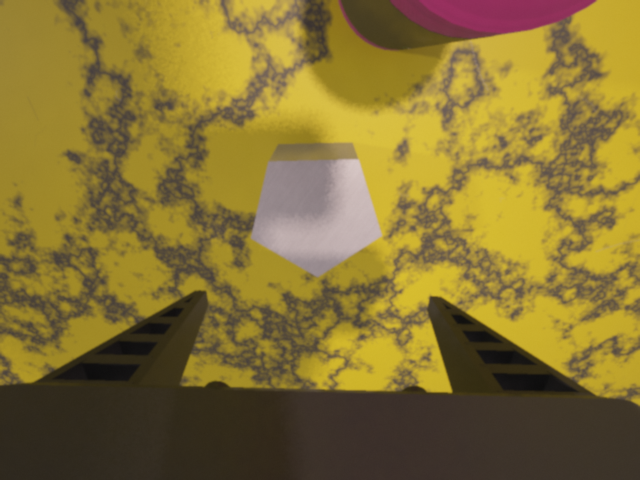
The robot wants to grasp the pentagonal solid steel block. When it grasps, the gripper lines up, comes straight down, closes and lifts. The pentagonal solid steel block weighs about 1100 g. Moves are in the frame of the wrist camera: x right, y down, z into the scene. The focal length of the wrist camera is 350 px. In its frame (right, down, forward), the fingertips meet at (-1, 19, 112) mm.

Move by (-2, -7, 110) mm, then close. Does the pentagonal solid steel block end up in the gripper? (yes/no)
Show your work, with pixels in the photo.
Open fingertips: (260, 258) and (372, 261)
Their height above the table: 23 mm
Way in: clear.
The fingers overlap it by 18 mm from their tips.
They meet a corner or a slope.
That's too steep for friction to hold.
Answer: no
